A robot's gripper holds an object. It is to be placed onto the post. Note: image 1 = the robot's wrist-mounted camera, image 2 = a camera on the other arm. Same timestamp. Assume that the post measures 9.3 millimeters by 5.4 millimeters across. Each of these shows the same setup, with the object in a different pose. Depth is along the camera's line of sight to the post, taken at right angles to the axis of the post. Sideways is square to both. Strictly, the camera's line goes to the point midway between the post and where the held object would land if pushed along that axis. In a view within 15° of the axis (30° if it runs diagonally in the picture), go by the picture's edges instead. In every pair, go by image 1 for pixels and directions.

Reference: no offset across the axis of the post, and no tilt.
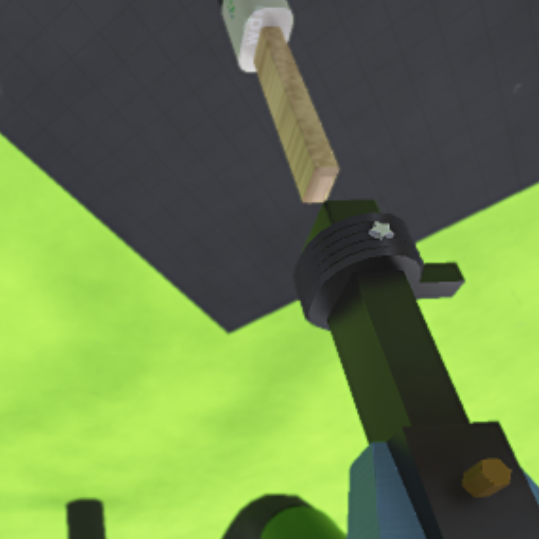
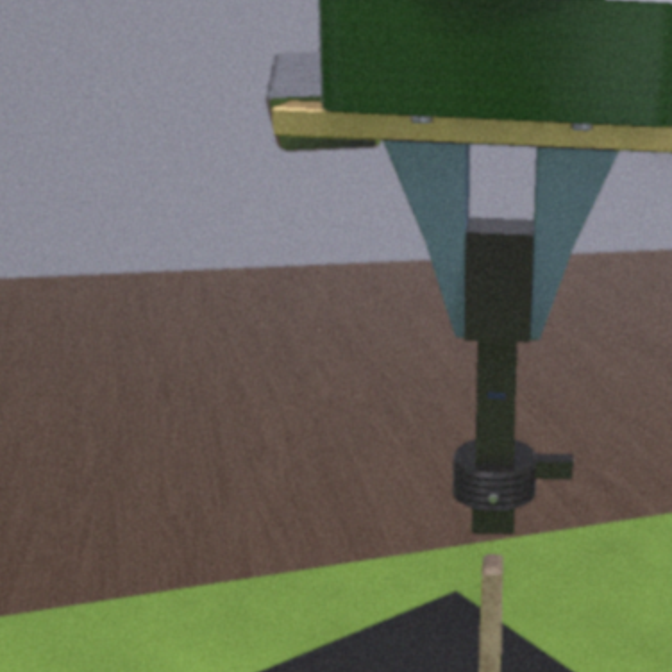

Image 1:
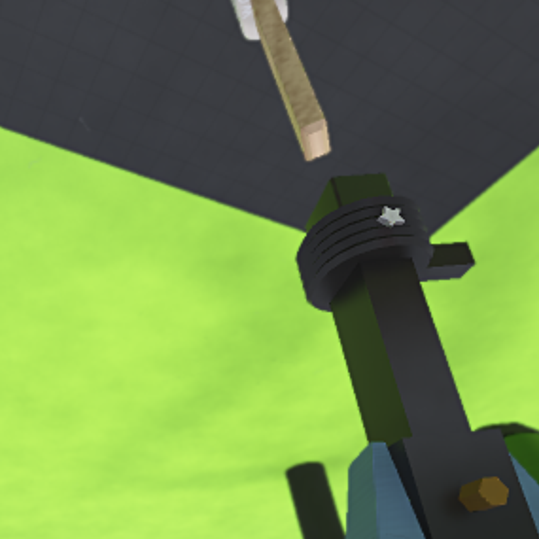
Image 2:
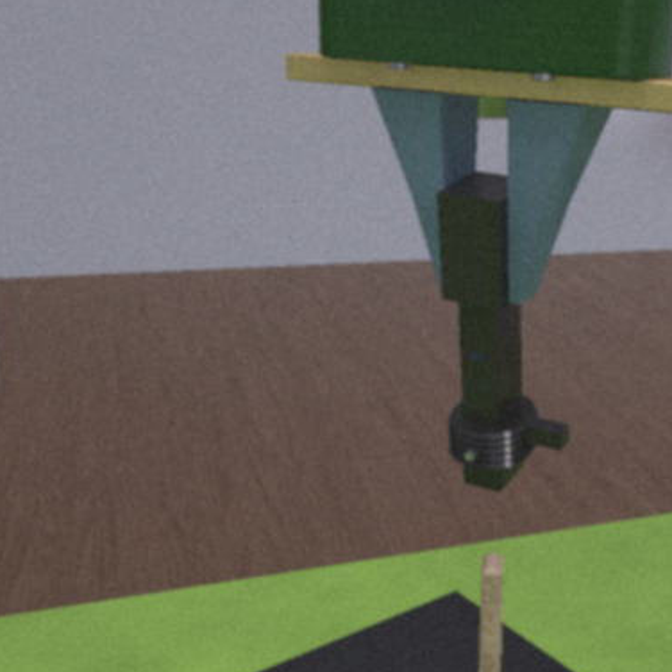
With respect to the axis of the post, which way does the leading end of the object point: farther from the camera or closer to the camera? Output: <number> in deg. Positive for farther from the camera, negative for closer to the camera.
-8
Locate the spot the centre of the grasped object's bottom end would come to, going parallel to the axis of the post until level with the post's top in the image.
(313,128)
